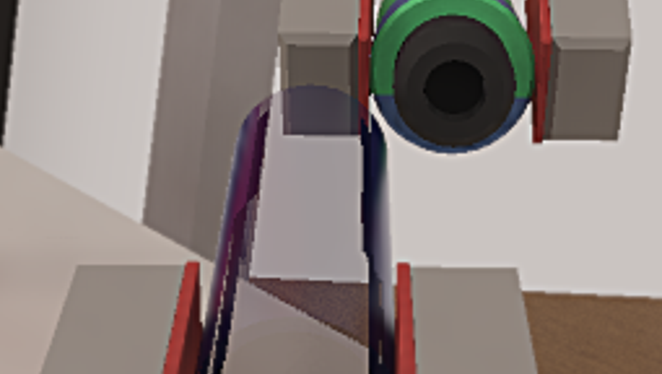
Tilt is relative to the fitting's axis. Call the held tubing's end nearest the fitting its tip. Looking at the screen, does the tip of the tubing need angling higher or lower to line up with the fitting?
Lower

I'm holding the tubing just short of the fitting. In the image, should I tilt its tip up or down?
Down

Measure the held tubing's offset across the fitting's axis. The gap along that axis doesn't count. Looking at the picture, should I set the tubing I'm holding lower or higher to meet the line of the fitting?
higher

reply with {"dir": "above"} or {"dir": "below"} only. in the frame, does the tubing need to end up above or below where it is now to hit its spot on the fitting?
{"dir": "above"}

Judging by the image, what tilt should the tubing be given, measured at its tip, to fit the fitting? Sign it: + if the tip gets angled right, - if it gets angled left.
2°

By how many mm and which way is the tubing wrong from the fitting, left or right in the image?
15 mm left

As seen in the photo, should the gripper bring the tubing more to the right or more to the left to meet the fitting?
It should bring it more to the right.

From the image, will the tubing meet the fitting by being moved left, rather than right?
No
